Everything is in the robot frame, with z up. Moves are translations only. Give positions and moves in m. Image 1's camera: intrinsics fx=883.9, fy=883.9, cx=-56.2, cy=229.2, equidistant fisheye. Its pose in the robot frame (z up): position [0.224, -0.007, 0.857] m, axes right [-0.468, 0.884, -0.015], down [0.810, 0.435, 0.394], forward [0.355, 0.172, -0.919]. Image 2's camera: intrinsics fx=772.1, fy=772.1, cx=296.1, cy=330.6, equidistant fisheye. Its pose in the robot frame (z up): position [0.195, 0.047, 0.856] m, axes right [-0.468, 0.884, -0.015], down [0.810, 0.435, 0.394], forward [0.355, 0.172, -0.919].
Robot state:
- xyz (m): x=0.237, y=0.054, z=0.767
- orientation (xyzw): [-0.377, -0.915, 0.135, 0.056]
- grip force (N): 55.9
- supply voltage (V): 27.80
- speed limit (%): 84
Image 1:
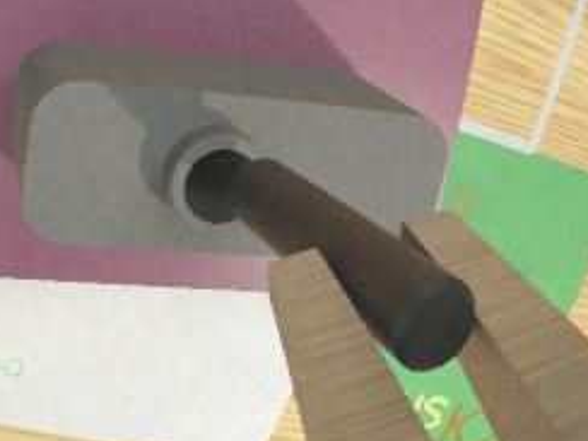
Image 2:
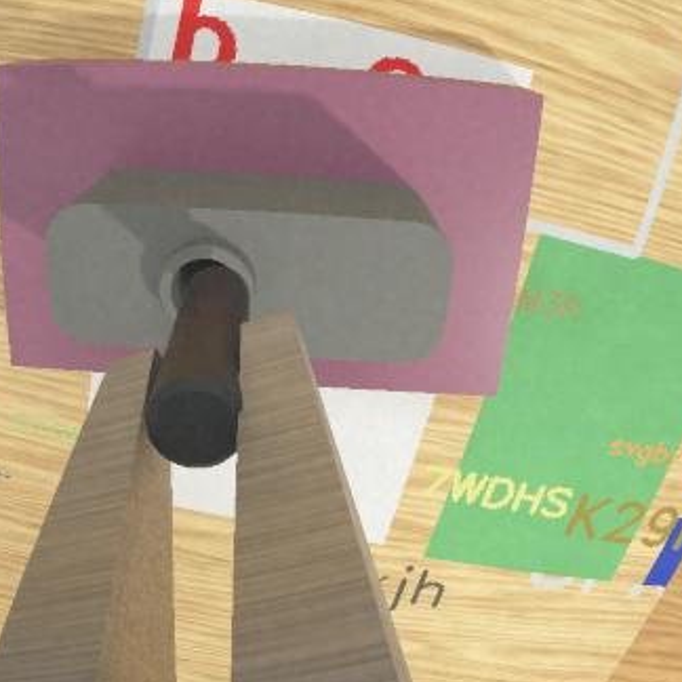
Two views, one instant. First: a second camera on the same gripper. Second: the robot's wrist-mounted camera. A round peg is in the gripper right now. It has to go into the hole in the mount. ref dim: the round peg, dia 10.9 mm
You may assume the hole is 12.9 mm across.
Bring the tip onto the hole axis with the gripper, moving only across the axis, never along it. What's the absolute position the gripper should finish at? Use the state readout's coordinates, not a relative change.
x=0.241, y=0.052, z=0.767
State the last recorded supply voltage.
27.80 V
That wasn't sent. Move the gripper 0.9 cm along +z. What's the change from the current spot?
x=0.000, y=0.000, z=0.009
